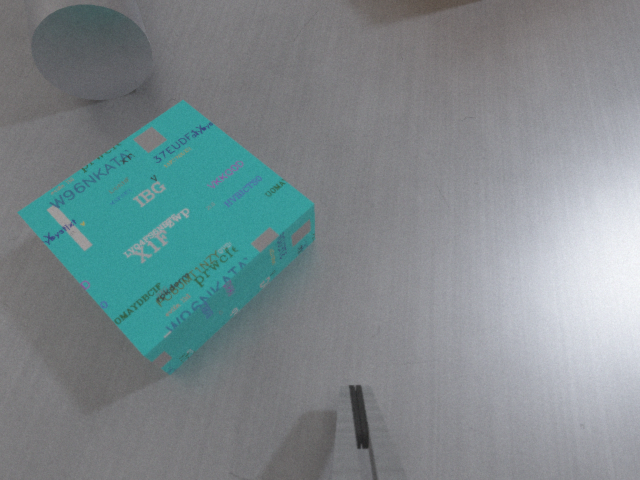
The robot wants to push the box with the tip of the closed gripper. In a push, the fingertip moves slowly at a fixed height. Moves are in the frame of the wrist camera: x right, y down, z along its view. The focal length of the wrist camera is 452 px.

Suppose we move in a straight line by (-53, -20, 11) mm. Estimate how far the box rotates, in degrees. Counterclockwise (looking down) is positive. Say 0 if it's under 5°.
-15

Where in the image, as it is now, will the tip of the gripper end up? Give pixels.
(174, 311)

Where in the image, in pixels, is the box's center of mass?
(177, 227)
